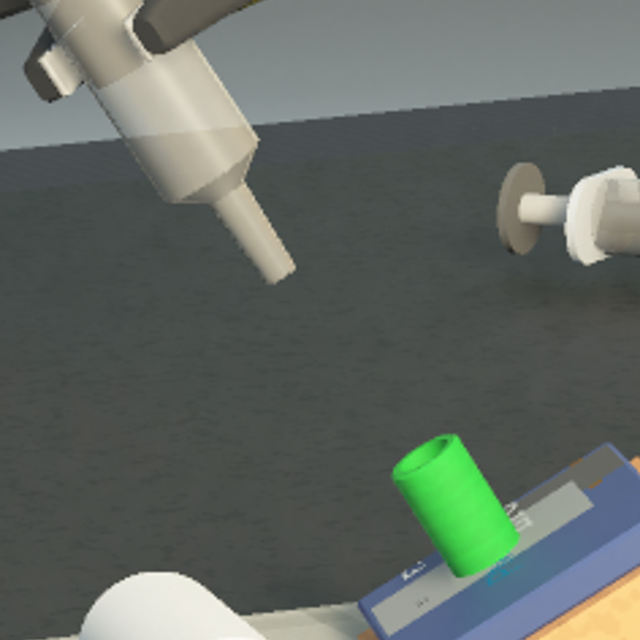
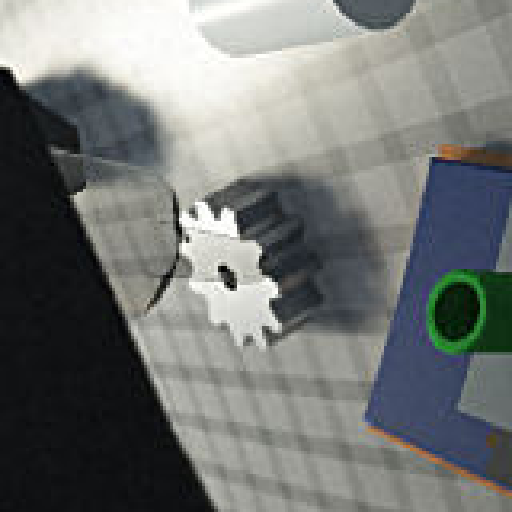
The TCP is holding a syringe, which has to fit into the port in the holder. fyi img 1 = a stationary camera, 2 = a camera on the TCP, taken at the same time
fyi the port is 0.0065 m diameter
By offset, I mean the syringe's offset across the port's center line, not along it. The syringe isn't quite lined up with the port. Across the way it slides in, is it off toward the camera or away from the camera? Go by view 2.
away
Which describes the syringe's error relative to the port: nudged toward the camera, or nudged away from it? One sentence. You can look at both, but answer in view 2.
It's nudged away from the camera.
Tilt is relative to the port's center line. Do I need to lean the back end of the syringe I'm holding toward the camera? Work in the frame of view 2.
No.
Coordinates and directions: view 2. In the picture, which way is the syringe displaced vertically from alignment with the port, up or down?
Up
